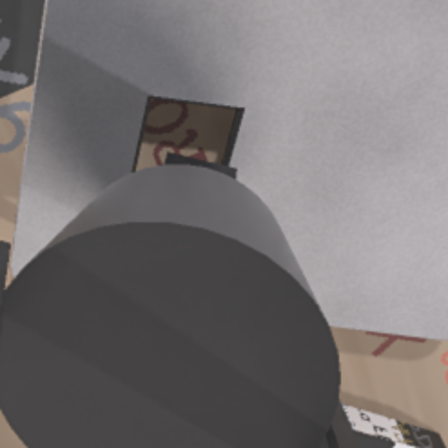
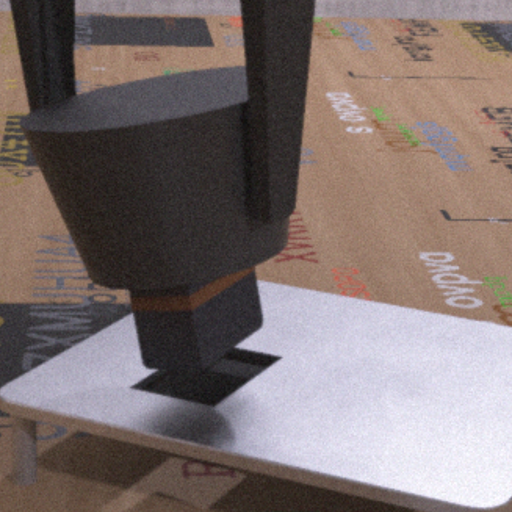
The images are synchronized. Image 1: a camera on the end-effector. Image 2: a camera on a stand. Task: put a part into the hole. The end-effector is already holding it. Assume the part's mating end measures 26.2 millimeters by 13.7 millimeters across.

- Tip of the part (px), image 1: [185, 213]
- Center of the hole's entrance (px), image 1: [178, 173]
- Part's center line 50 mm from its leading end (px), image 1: [156, 372]
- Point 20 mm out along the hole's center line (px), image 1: [189, 223]
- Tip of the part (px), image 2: [205, 348]
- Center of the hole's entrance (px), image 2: [208, 372]
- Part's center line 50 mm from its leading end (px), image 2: [162, 107]
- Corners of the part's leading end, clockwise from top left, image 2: [146, 369], [207, 327], [261, 327], [203, 369]
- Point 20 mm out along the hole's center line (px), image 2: [210, 280]
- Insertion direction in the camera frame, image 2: [-0.04, 0.96, 0.28]
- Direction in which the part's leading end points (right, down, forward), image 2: [0.15, 0.96, 0.23]
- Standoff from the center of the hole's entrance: 7.3 mm
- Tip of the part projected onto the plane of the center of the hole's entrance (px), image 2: [204, 381]
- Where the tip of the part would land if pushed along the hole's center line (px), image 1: [182, 195]
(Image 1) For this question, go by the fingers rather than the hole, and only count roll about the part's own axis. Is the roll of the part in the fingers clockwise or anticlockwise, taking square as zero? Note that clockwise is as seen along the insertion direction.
Anticlockwise
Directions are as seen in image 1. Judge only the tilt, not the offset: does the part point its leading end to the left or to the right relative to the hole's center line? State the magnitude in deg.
Right, 11°
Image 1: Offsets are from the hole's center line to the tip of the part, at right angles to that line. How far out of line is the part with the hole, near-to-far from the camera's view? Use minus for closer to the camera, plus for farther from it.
+5.3 mm
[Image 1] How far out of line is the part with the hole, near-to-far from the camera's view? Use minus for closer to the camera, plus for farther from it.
+5.3 mm
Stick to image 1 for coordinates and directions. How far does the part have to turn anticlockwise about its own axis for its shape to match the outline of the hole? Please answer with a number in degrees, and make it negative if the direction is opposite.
1
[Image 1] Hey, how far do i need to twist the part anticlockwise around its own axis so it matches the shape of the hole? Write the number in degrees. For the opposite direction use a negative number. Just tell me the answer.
1
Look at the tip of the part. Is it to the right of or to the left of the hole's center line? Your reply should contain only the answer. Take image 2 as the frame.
Left
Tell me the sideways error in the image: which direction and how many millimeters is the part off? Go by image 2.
Left, 0.7 mm
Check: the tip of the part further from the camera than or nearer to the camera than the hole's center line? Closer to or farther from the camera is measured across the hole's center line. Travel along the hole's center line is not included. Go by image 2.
Nearer
